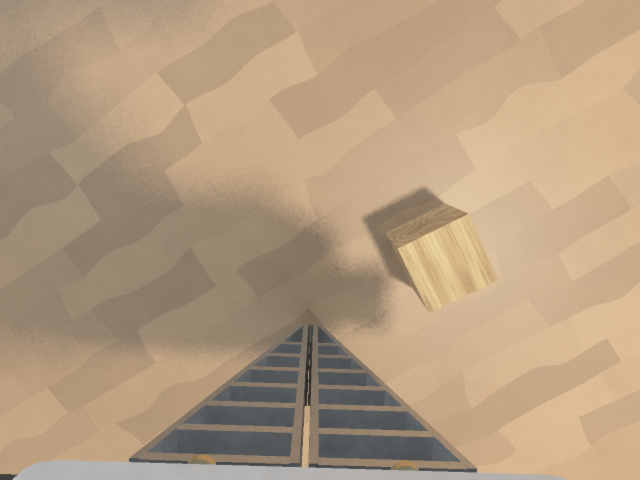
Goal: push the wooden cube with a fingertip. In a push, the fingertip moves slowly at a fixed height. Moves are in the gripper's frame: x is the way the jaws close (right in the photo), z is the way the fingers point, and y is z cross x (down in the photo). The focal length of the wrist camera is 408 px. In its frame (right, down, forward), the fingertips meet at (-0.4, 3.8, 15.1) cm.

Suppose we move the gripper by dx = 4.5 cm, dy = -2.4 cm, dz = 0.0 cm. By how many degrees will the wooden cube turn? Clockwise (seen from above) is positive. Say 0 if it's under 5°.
-52

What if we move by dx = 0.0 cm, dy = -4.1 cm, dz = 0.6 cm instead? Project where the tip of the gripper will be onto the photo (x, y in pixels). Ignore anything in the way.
(314, 229)

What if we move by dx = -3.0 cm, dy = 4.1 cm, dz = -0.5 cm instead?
(228, 445)
